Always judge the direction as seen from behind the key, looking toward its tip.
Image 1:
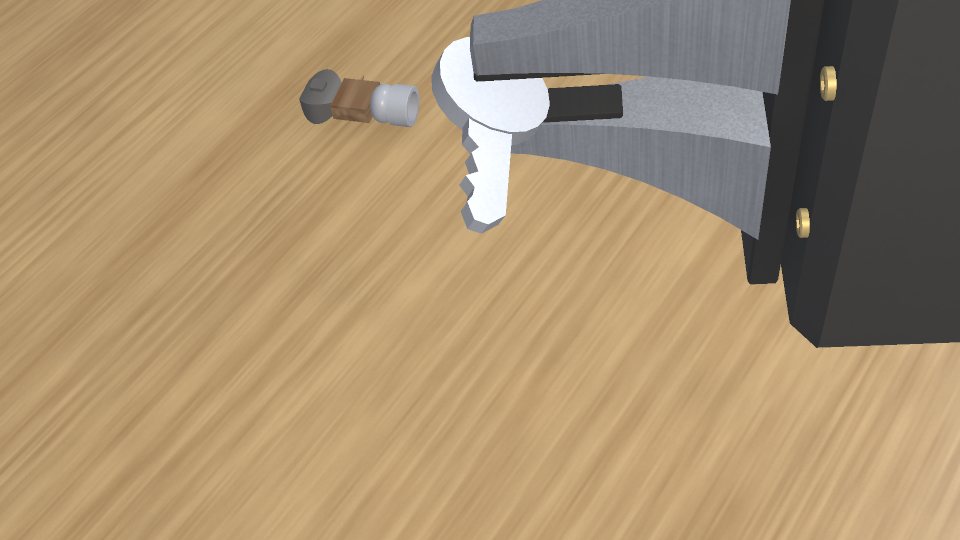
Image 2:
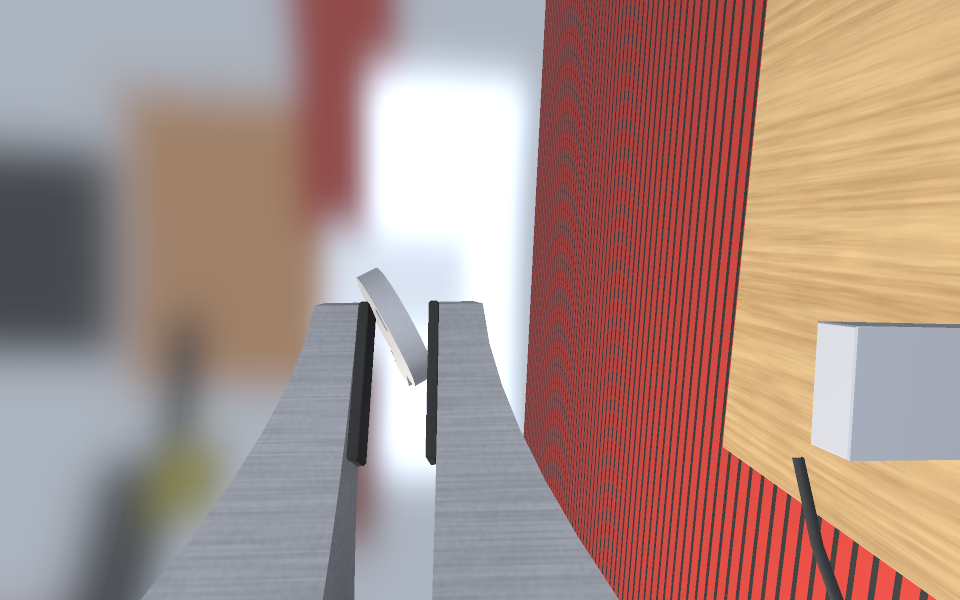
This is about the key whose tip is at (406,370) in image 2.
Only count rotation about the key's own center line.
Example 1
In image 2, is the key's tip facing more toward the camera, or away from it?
away

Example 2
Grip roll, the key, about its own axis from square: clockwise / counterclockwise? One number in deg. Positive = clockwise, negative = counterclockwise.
-30.3
